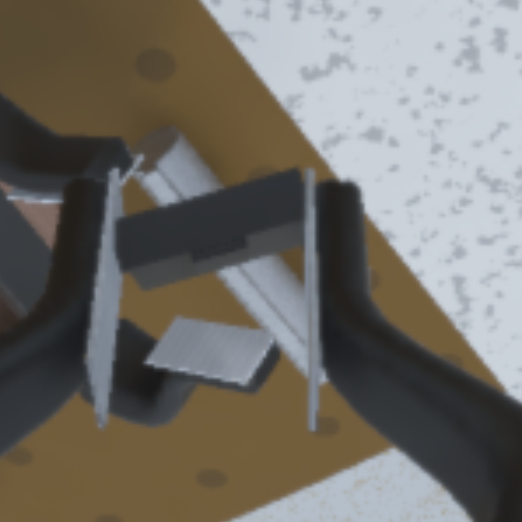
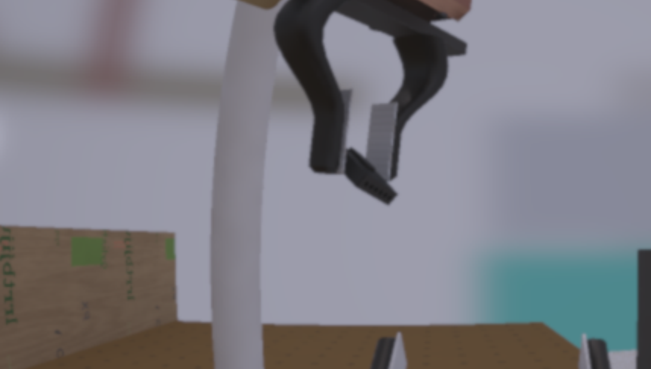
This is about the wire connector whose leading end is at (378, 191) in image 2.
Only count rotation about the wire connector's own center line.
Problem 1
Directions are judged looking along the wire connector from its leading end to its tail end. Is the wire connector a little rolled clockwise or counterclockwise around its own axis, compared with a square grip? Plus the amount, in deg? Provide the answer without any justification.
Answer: clockwise, 17°

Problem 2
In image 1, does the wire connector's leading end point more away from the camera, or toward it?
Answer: away
